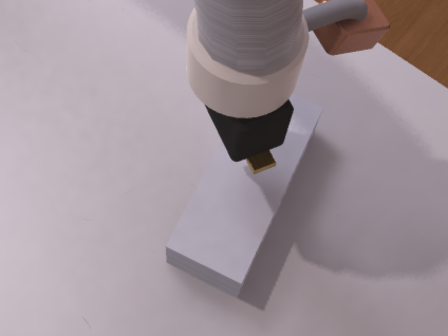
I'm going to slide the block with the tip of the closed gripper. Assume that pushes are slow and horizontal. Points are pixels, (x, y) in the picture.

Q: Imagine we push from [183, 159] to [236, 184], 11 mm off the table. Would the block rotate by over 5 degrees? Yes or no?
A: No
